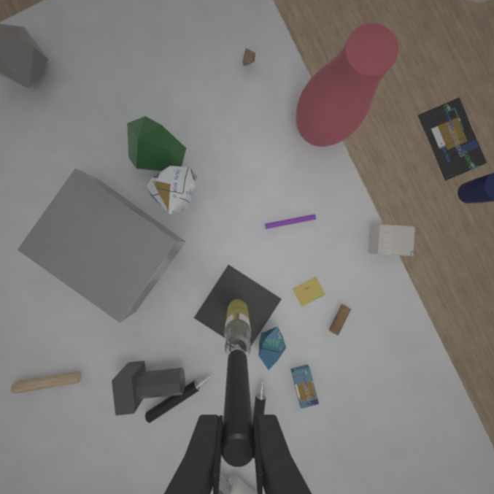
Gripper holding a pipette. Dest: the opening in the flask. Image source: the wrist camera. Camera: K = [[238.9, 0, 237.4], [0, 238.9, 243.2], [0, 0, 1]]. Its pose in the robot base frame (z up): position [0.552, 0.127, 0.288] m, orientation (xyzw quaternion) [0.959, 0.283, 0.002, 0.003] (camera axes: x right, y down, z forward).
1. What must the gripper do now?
Shift the pipette 2.7 mm to the far side. Then push it straight in.
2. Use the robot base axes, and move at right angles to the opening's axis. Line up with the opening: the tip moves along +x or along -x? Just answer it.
+x
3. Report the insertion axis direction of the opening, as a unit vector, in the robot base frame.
[0.00, 0.00, -1.00]
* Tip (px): (237, 345)
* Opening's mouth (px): (237, 348)
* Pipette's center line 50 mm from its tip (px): (237, 388)
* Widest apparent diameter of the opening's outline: 18 px
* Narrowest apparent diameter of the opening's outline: 17 px
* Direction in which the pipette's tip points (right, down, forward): [0.00, -0.02, 1.00]
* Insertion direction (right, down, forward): [0.00, -0.01, 1.00]
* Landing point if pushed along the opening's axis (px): (237, 344)
